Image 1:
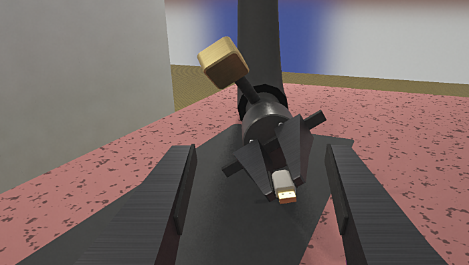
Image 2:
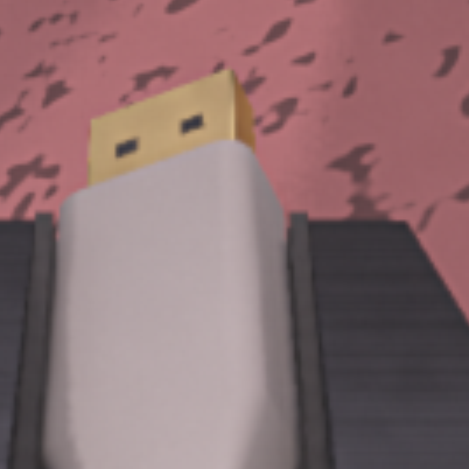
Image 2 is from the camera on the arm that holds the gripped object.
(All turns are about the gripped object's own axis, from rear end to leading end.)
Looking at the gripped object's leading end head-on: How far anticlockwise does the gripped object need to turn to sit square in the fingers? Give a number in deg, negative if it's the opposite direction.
24
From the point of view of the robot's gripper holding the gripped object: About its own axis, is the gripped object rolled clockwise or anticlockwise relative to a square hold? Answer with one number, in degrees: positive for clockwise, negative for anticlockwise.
-24
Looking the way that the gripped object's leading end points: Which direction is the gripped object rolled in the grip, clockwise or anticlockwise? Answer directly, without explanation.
anticlockwise
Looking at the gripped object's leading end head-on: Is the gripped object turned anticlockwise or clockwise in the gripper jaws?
clockwise
